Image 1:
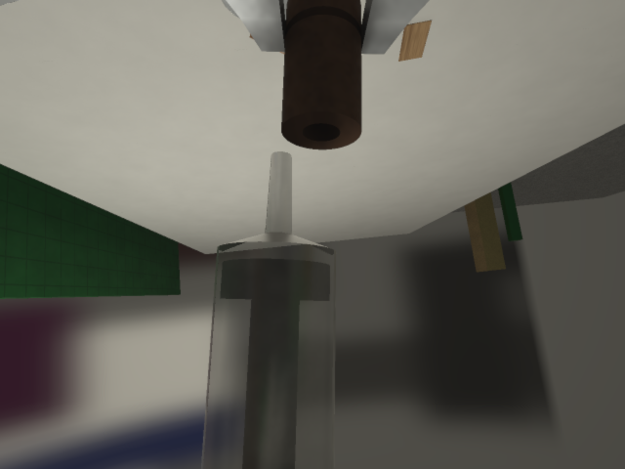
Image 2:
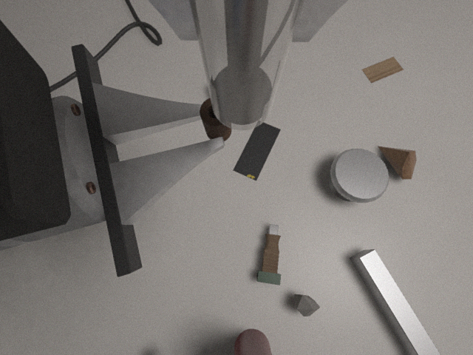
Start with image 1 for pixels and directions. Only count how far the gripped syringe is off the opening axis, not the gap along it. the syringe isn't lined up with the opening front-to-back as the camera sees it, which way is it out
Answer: back, away from the camera
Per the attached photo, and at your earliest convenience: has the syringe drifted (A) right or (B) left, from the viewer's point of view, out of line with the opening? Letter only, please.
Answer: B
